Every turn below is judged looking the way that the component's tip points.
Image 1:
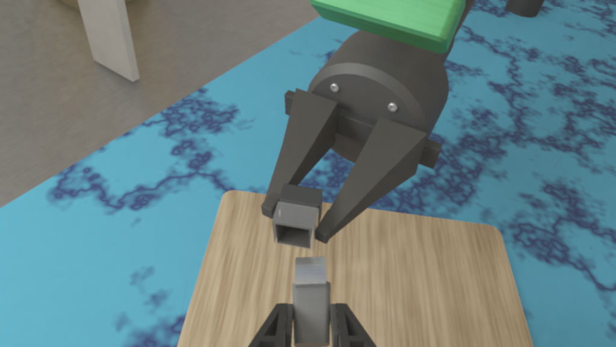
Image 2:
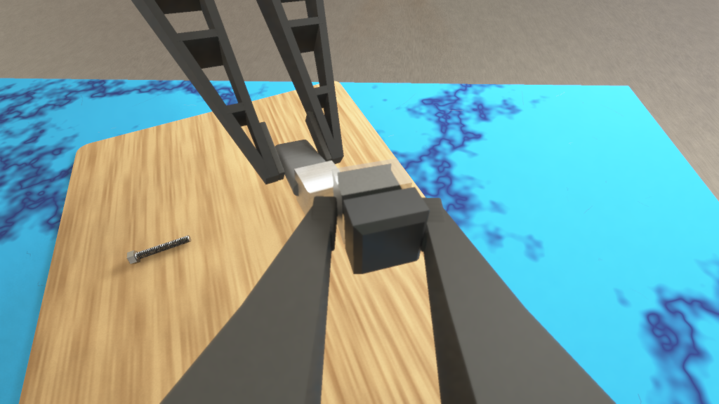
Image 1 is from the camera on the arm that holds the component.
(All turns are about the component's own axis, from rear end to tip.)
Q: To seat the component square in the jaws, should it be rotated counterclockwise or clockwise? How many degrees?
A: clockwise, 4°
